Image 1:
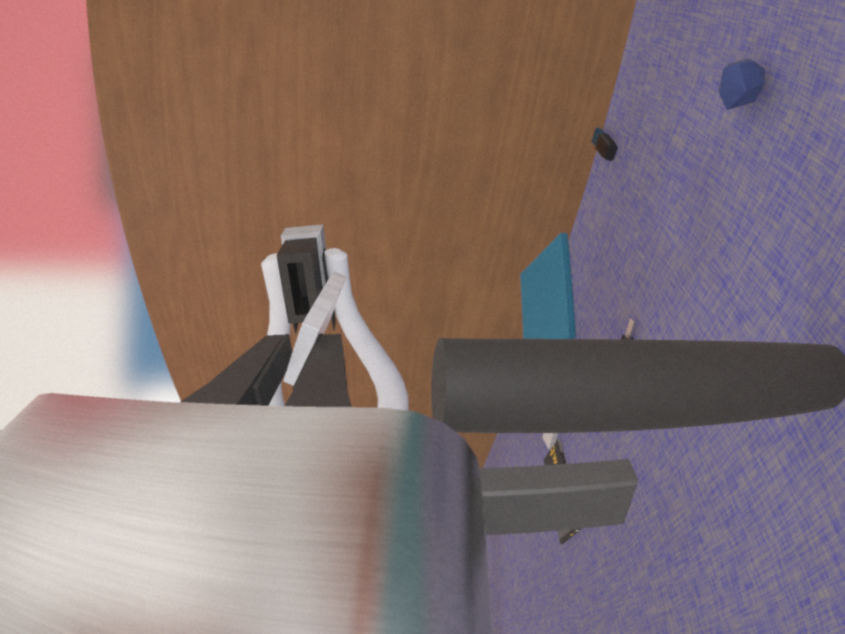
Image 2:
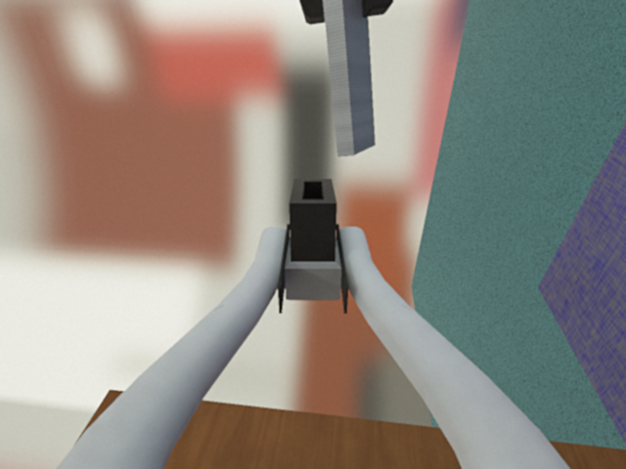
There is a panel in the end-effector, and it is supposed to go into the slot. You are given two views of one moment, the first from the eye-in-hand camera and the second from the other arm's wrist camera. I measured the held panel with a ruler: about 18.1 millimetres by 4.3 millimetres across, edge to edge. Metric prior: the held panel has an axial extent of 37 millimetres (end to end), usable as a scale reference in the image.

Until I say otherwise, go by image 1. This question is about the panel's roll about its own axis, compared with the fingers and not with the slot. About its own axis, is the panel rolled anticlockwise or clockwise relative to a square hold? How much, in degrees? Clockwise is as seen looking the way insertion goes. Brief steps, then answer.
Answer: Across its leading end, its midline runs from [324, 295] to [337, 300]
Square in the fingers, that would run from [324, 298] to [337, 298]
So it's rolled about 26° clockwise
Final answer: clockwise, 26°

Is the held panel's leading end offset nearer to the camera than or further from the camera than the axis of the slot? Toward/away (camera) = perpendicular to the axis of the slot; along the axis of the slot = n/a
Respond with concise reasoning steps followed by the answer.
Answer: Image 1: leading end at [330, 298], slot at [298, 289]
Image 2: leading end at [357, 150], slot at [312, 189]
Let g be the gap along the axis, d the offset away from image 1's camera, and s the offset to the right in image 1
s ≈ 10.8 mm
In image 1 it looks -0.7 mm out along the axis: 0.43 g + 0.9 d - 0.07 s = -0.7
In image 2 it looks 10.2 mm out along the axis: 0.97 g - 0.24 d - 0.1 s = 10.2
Solving: g = 10.4 mm, d = -4.9 mm
Final answer: nearer

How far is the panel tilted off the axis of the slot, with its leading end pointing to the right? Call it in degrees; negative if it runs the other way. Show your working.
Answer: Leading end at [330, 298]
30 mm back along its center line: [307, 343]
If it were straight, that would be at [321, 348]
The difference has a component of 15.1 px to the left
At about 3.88 px/mm, that's 15.1 / 3.88 = 3.9 mm
Its tail end leans asin(3.9 / 30) = 7° that way, so its leading end points to the right
Final answer: 7

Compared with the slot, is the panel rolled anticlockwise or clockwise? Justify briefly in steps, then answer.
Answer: Across its leading end, its midline runs from [324, 295] to [337, 300]
Matched to the slot, that would run from [324, 298] to [337, 298]
So it's rolled about 26° clockwise
Final answer: clockwise
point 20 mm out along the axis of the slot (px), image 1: [289, 316]
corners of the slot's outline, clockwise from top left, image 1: [286, 263], [302, 261], [310, 314], [295, 315]
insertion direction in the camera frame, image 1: [-0.09, -0.46, 0.88]
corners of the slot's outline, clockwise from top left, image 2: [304, 181], [321, 181], [323, 199], [302, 199]
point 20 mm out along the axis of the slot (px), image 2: [312, 112]
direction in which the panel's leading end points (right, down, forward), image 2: [0.12, 0.93, 0.34]
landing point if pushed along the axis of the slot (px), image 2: [355, 189]
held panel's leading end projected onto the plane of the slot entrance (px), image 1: [333, 284]

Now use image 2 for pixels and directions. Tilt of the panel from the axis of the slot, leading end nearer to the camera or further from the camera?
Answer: nearer

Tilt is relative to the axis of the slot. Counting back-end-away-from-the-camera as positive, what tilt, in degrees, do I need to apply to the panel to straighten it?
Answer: -2 degrees

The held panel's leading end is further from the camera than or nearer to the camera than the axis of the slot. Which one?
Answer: further

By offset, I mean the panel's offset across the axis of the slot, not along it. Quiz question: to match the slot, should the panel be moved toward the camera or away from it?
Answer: Toward it
